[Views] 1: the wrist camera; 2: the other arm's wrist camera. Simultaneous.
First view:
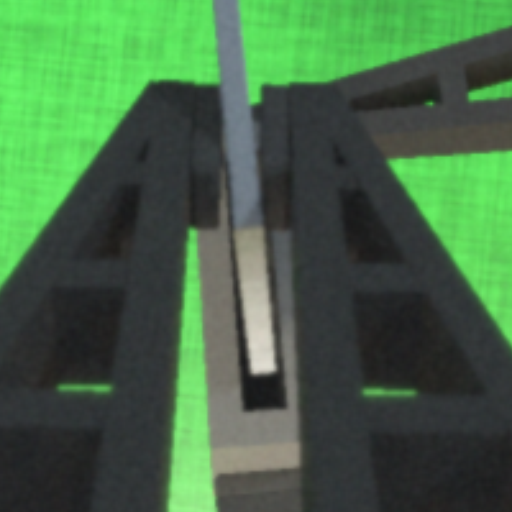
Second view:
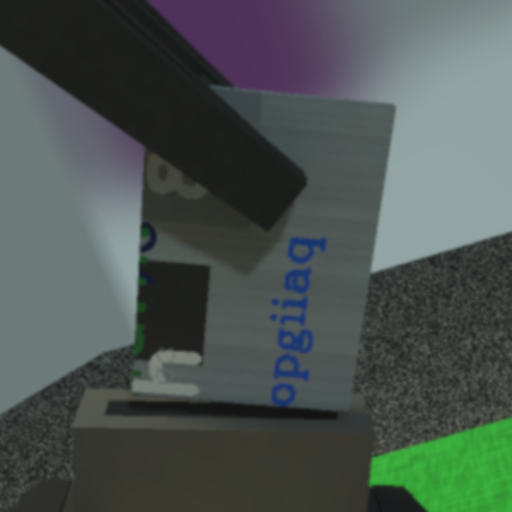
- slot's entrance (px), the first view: (254, 274)
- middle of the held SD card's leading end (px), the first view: (251, 252)
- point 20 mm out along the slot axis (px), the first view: (259, 196)
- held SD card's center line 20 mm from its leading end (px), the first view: (241, 156)
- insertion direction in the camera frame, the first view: [-0.02, 0.46, 0.89]
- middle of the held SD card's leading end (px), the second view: (240, 401)
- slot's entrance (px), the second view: (223, 409)
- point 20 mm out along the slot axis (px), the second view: (227, 229)
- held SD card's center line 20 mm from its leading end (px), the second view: (259, 218)
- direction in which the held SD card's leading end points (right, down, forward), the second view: [-0.09, 0.91, 0.41]
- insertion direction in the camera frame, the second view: [-0.02, 0.89, 0.46]
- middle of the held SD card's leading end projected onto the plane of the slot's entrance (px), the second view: (240, 409)
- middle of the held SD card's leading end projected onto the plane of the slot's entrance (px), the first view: (251, 256)
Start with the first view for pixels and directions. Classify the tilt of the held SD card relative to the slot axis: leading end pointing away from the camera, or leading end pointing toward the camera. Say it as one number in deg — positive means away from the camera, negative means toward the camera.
-4
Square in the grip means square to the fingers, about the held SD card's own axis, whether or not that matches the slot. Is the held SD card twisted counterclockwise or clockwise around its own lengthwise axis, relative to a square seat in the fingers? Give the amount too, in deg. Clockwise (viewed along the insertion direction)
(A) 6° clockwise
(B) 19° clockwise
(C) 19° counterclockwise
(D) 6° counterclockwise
D
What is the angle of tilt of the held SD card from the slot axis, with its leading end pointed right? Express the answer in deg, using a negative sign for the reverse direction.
4
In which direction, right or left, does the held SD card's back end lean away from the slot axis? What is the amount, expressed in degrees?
left, 4°
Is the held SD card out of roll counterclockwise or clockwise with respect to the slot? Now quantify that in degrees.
counterclockwise, 1°
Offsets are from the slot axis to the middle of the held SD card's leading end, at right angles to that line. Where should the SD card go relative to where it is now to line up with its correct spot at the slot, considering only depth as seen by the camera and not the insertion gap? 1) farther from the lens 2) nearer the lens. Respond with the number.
2
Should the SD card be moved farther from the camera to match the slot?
No
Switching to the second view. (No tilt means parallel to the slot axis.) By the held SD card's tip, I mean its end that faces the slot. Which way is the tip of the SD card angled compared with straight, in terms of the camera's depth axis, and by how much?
Toward the camera, 3°
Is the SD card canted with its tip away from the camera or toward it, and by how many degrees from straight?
Tip toward the camera, 3°
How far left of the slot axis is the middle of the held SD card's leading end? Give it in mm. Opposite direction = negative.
-1.9
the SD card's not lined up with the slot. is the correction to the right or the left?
to the left
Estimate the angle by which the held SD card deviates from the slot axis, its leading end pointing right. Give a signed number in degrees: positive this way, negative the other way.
-4
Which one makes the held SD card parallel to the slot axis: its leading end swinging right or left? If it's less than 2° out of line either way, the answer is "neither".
right
